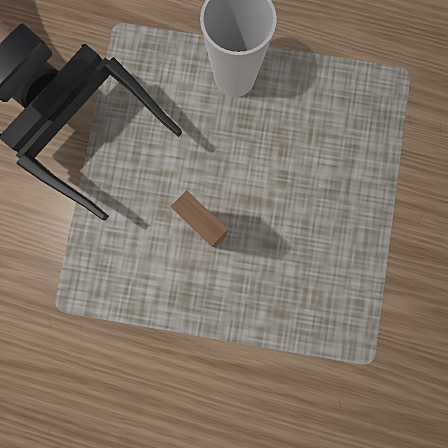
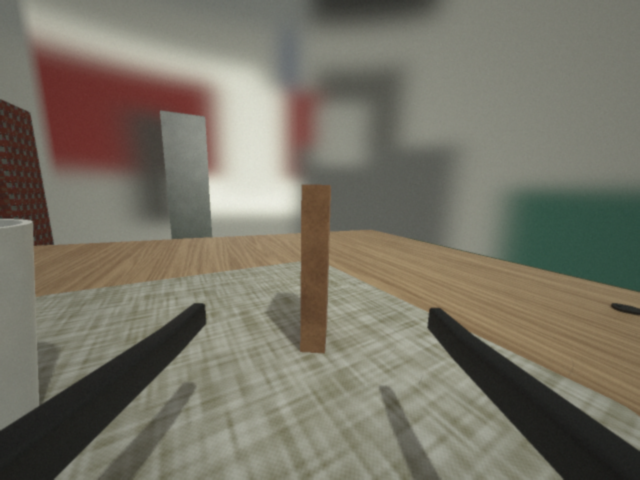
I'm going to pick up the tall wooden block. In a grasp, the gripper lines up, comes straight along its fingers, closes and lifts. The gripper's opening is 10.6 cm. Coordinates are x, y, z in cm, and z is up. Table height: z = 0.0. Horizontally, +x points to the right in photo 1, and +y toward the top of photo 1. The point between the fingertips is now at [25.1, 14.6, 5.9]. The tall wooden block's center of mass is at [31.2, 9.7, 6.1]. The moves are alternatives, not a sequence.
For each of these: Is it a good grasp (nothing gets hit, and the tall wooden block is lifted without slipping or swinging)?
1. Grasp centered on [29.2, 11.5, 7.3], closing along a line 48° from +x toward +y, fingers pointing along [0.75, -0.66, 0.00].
No.
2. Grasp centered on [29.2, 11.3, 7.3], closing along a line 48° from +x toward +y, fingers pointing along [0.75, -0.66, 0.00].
No.
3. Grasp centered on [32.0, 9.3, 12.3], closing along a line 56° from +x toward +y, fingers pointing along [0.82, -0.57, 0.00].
Yes.
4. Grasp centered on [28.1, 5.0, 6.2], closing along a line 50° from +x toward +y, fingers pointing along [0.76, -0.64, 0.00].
No.
